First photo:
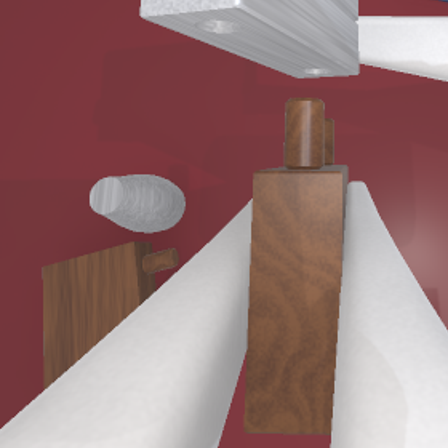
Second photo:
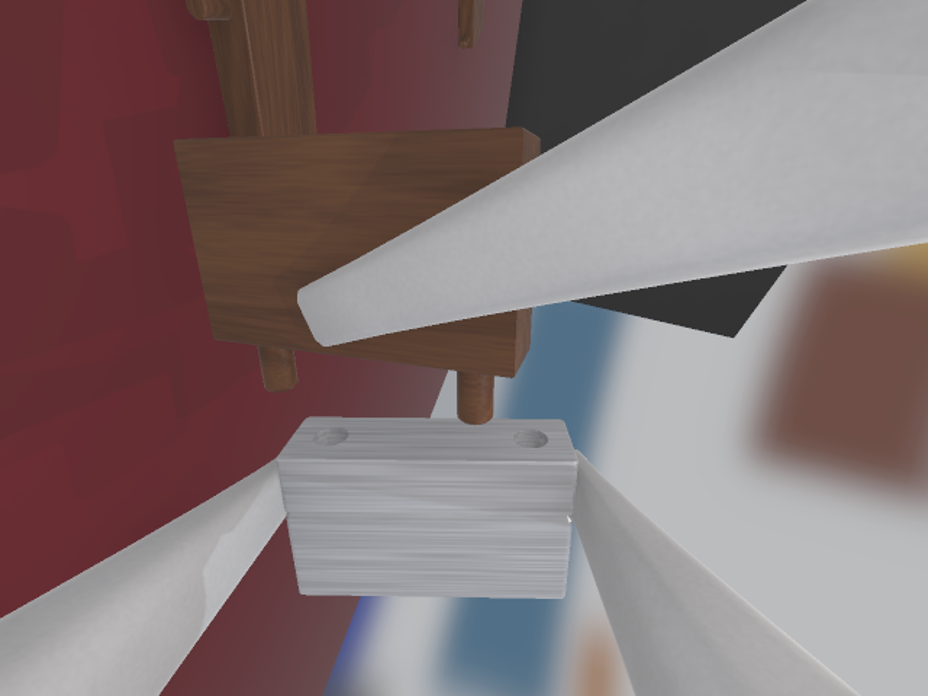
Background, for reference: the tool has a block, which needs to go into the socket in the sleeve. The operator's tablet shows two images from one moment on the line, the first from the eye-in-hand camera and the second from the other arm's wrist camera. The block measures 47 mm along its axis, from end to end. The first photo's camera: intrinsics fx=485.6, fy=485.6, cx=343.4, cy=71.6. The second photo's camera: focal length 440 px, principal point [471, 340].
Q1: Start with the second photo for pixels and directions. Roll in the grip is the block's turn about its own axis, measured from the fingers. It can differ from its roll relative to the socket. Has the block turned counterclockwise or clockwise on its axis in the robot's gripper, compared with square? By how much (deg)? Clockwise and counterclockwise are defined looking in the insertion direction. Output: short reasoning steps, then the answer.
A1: Across its leading end, its midline runs from [269, 384] to [492, 420]
Square in the fingers, that would run from [267, 385] to [492, 419]
So it's rolled about 1° clockwise
Final answer: Clockwise, 1 degree

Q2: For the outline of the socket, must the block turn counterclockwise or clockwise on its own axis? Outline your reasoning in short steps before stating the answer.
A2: Across its leading end, its midline runs from [269, 384] to [492, 420]
Matched to the socket, that would run from [248, 399] to [496, 402]
So it's rolled about 17° clockwise
Final answer: Counterclockwise

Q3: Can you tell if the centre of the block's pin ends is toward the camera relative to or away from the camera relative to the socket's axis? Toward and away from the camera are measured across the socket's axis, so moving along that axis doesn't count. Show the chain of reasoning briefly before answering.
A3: The second photo: leading end at [371, 401], socket at [430, 437]
The first photo: leading end at [315, 111], socket at [277, 53]
Let g be the gap along the axis, d the offset away from the second photo's camera, and s the offset to the right in the second photo
s ≈ -11.3 mm
In the second photo it looks 7.6 mm out along the axis: 0.85 g + 0.53 d + 0.04 s = 7.6
In the first photo it looks 8.2 mm across the axis (right is positive): -0.8 d - 0.6 s = 8.2
Solving: g = 10.6 mm, d = -1.8 mm
Final answer: Toward

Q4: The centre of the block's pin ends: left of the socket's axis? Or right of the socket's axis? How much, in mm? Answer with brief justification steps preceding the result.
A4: Leading end at [371, 401], socket at [430, 437]
Gap along the axis ≈ 10.6 mm
Pushed straight in, it lands at [375, 447]
Its miss has a component of 55.0 px left
Scale that way ≈ 4.86 px/mm
Offset = 55.0 / 4.86 = 11.3 mm
Final answer: Left, 11.3 mm

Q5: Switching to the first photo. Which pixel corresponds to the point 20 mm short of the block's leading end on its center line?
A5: [313, 208]

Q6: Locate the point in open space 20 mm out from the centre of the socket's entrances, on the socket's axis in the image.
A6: [275, 155]

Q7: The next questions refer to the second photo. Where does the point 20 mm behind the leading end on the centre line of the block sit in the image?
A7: [363, 302]

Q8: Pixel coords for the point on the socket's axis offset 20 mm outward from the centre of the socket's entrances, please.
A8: [426, 349]

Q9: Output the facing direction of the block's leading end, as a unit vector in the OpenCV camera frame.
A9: [0.00, 0.94, 0.33]

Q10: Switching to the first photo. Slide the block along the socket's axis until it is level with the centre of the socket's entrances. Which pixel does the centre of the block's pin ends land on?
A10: [315, 62]
